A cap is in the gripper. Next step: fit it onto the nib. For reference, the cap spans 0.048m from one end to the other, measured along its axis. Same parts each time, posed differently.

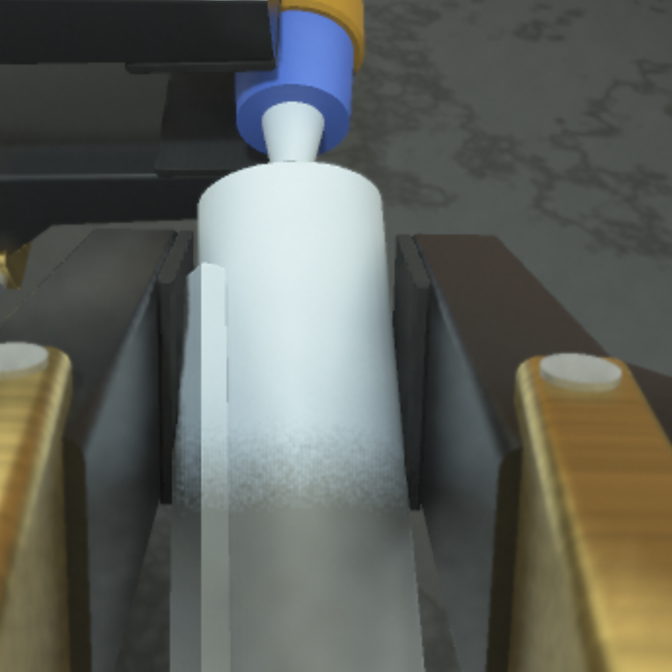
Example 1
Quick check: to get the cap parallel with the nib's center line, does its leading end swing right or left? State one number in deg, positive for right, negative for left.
3
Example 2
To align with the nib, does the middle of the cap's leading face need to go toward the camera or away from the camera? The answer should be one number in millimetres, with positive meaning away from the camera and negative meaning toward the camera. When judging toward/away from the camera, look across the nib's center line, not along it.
5
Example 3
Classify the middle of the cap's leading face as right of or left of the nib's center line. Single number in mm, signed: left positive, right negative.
0
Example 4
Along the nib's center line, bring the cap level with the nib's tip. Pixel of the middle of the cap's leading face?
(290, 146)
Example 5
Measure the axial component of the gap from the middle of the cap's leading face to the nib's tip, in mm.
8 mm

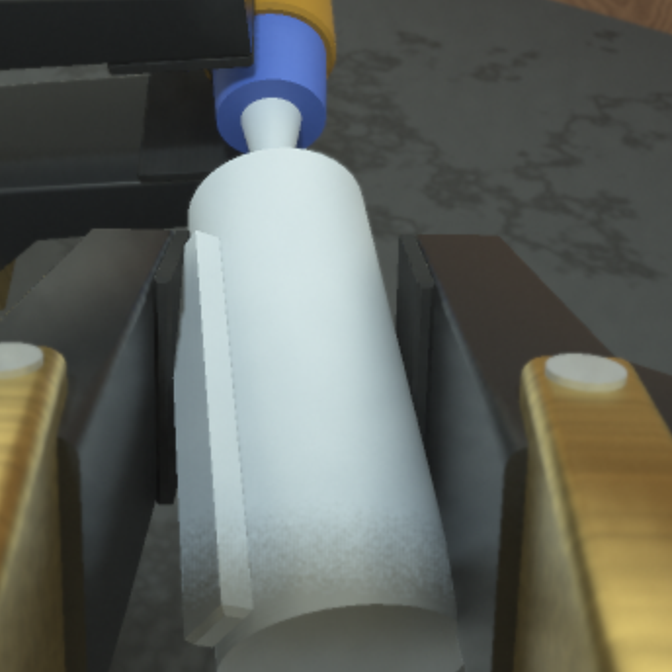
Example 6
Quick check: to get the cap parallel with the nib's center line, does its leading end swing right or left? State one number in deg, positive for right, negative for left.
4
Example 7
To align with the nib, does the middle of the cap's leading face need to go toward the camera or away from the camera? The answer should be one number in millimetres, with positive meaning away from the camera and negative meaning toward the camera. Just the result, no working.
2
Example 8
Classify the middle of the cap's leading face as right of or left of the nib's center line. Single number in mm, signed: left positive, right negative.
0
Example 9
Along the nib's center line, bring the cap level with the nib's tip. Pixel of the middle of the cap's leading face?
(273, 151)
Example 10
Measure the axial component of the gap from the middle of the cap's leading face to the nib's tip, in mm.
9 mm

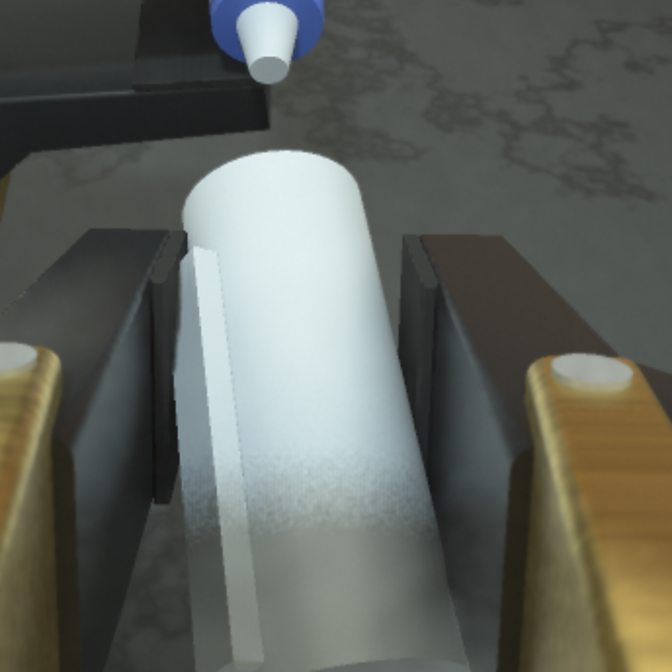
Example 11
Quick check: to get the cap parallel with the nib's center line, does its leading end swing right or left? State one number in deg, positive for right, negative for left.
6
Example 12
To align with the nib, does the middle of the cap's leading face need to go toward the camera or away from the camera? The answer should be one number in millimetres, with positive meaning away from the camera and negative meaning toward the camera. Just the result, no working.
-4
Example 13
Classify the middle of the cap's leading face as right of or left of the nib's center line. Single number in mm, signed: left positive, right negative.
0
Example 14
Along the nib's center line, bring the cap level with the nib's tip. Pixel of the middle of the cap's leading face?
(267, 92)
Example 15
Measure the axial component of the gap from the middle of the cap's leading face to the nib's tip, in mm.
17 mm

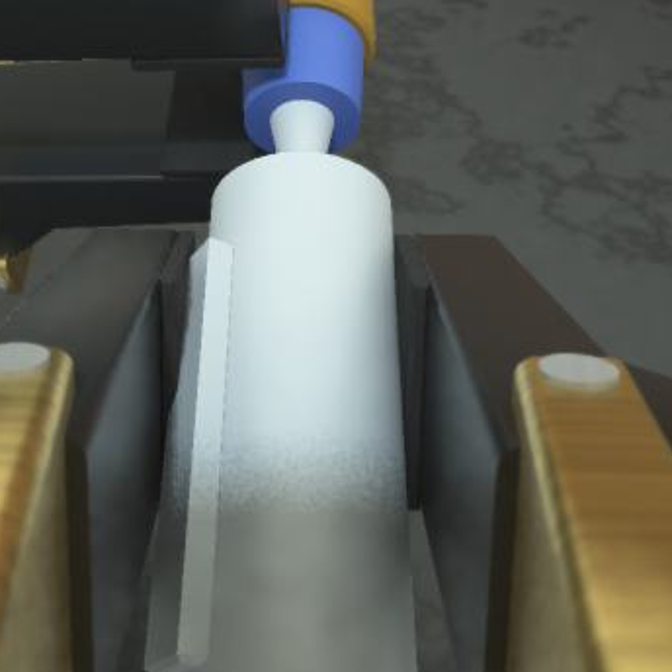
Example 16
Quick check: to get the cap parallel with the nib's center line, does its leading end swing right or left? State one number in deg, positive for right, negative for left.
0
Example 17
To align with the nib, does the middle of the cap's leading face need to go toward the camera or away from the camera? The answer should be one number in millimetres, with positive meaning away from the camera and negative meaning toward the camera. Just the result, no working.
0
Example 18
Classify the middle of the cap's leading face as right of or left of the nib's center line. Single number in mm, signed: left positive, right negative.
0
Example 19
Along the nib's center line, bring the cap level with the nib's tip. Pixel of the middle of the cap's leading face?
(301, 172)
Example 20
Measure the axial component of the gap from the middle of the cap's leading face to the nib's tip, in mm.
5 mm

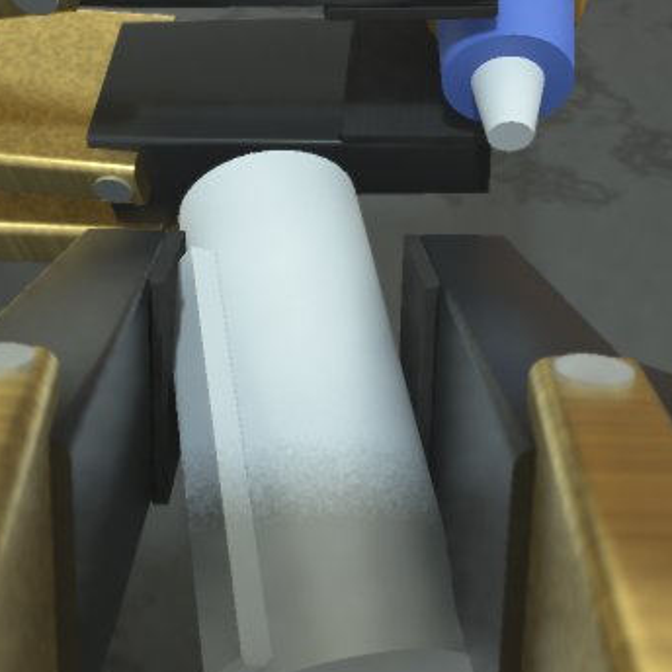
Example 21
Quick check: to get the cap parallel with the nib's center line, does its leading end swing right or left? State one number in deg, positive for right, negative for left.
14
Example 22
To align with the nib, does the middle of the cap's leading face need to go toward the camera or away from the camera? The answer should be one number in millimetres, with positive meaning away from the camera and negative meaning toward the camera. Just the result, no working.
-10
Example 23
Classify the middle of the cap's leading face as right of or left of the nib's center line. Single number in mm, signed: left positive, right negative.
24
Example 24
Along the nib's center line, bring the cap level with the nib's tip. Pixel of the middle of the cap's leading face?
(269, 191)
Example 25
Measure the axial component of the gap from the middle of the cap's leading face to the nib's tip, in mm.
2 mm

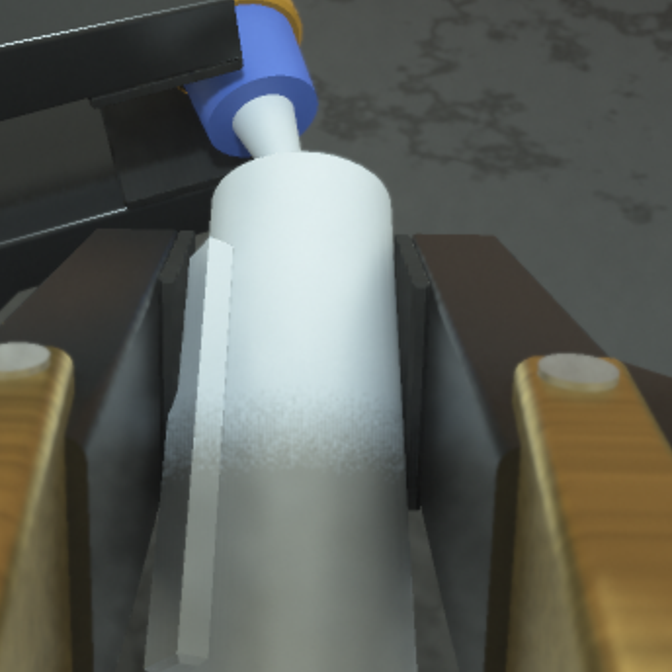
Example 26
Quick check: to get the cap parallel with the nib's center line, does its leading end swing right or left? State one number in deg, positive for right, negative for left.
-19
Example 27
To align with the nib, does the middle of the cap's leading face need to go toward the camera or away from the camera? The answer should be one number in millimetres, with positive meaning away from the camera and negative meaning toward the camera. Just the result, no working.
0
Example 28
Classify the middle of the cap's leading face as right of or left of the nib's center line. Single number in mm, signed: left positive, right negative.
0
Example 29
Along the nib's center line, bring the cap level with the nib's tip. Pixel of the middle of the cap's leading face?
(283, 165)
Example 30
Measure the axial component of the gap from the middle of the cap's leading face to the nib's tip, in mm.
6 mm

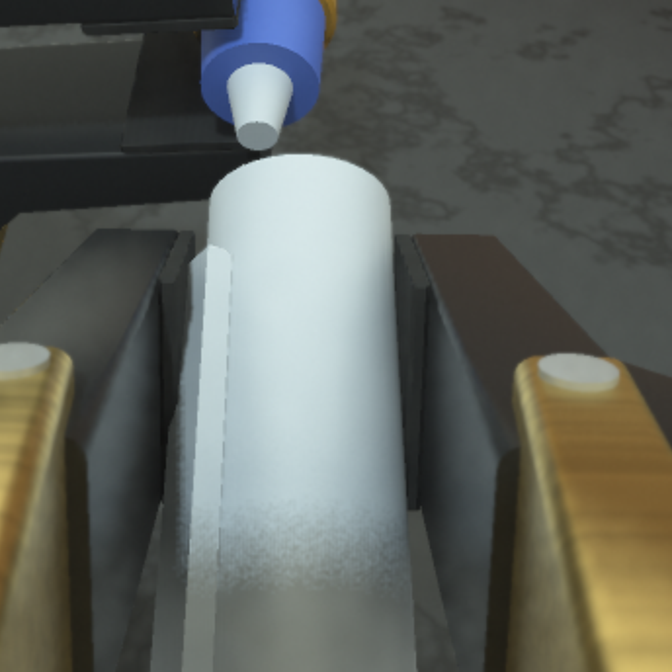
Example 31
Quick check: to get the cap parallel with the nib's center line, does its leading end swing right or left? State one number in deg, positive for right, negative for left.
1
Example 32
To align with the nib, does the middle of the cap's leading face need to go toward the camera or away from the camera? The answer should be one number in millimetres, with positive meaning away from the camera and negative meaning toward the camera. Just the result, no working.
-4
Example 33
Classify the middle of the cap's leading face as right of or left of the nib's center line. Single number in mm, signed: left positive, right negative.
-5
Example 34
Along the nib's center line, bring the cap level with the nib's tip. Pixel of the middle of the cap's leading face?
(300, 163)
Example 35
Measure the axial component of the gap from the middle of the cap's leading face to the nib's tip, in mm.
6 mm

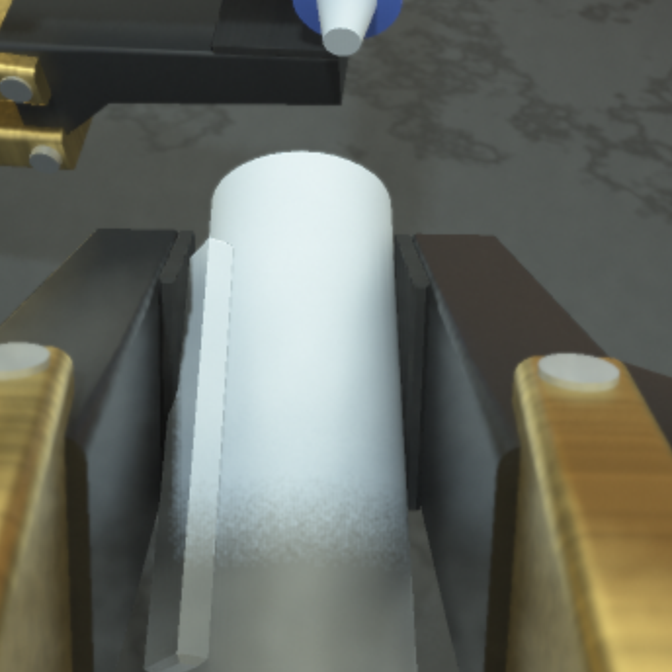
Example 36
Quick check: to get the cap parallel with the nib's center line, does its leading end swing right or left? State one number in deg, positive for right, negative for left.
5
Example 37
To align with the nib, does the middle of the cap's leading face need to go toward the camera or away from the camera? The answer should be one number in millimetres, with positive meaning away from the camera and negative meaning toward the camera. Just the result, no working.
-4
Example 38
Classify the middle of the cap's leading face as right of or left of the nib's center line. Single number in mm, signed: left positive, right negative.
2
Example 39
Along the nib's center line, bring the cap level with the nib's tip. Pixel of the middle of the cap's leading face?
(319, 65)
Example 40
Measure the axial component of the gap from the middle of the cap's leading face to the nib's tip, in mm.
21 mm
